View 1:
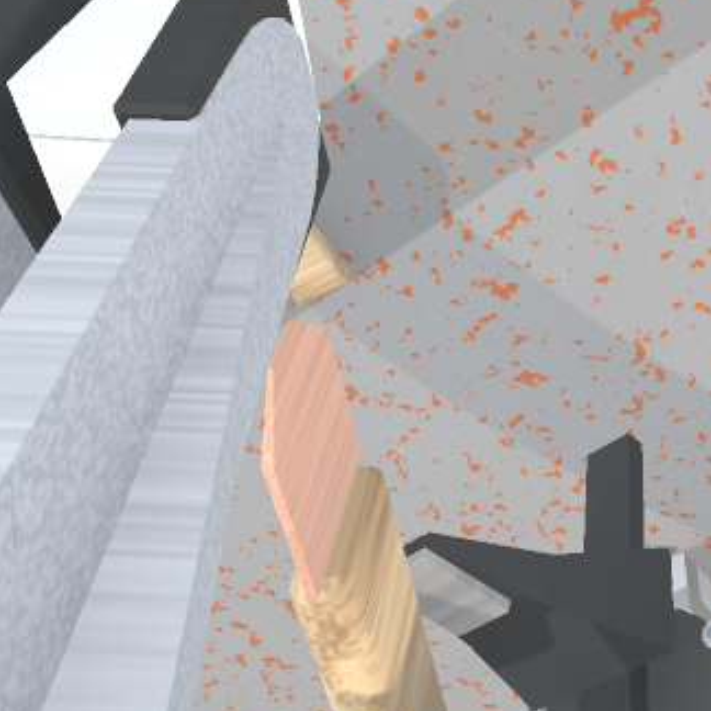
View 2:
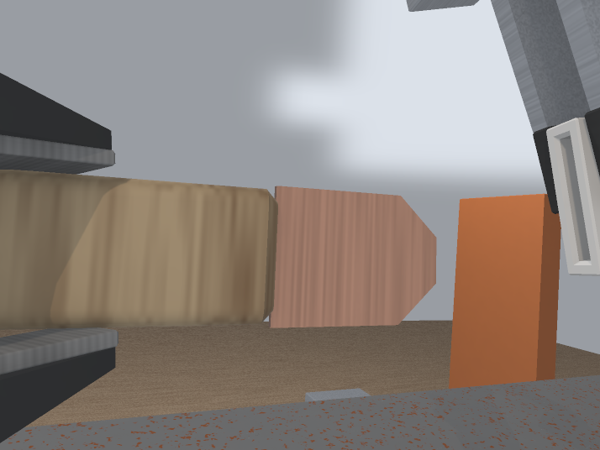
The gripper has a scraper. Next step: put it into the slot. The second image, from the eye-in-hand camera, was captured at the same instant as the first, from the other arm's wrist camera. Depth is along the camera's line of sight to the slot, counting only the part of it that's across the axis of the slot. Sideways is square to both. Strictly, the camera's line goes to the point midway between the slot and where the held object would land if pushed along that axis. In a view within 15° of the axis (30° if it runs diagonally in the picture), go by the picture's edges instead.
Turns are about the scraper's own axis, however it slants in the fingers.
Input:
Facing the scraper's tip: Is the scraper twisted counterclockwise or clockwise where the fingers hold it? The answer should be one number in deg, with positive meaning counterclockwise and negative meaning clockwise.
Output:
1

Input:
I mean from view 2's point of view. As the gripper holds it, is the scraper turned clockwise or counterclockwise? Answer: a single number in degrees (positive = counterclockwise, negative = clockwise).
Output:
-1

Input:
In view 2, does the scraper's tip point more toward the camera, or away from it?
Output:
Away
